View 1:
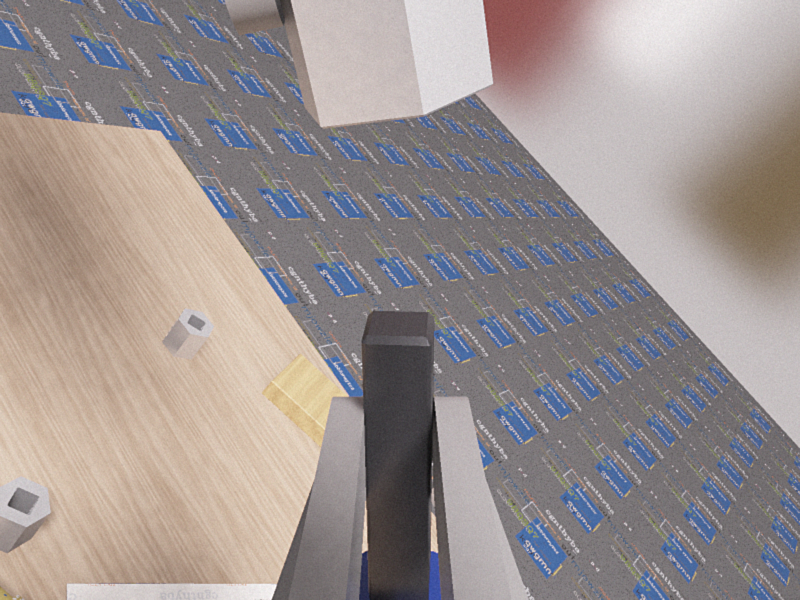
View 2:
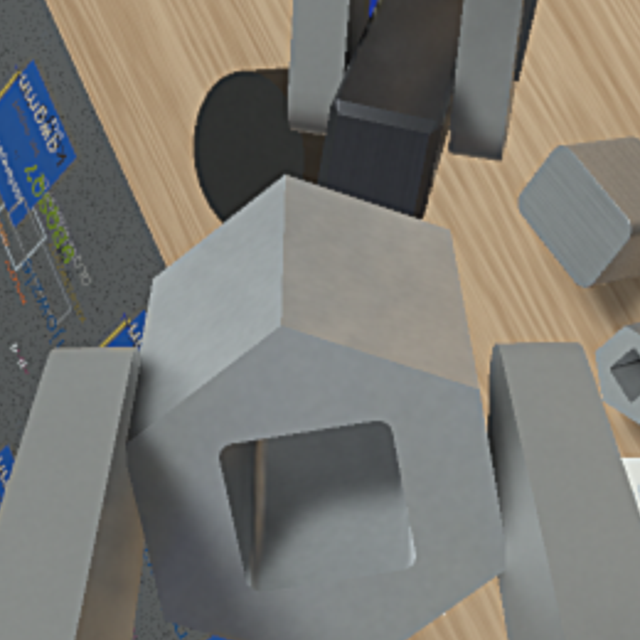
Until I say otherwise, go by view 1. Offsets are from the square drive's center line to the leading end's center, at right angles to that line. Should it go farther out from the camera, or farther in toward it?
Farther out from the camera, 1.4 mm.
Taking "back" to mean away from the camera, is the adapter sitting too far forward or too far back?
too far forward
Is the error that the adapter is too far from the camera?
No
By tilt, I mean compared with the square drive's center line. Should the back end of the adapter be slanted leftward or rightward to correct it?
It should be slanted rightward.
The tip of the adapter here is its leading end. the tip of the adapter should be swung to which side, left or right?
left
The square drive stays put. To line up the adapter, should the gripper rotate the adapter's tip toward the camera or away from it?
Rotate the tip 4° toward the camera.
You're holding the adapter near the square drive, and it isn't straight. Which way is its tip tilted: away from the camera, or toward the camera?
away
